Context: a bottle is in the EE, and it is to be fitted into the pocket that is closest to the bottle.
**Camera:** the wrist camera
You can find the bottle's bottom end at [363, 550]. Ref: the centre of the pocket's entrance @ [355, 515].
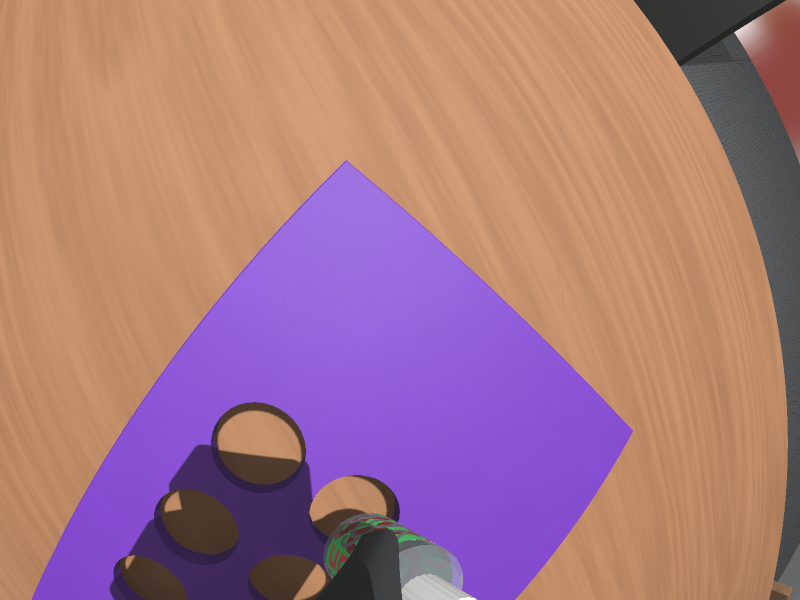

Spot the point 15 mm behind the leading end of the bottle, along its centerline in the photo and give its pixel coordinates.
[388, 572]
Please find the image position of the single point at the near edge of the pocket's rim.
[343, 476]
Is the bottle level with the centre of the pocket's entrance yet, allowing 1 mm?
no
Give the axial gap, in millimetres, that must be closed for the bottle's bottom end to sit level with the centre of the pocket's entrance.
10.1 mm
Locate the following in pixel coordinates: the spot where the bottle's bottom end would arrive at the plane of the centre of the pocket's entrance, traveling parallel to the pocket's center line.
[357, 531]
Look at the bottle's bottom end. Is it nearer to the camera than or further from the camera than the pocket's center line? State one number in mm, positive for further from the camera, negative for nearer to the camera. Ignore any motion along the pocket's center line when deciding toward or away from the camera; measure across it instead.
+5.3
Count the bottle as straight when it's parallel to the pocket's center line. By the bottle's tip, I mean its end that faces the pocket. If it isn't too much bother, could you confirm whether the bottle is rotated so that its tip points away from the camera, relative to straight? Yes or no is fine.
Yes
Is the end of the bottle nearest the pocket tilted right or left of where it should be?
left
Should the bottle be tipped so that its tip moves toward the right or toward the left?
Its tip should move toward the right.
